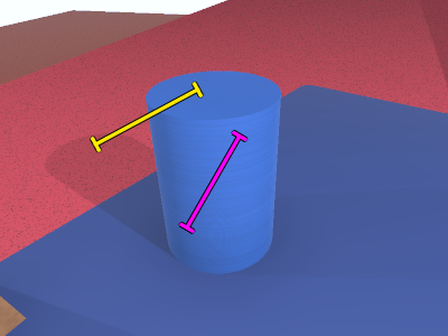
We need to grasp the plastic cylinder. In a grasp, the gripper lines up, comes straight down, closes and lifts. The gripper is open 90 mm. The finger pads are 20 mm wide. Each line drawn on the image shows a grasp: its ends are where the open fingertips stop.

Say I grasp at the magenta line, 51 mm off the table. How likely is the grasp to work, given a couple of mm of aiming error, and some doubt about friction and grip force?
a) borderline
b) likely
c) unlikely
b
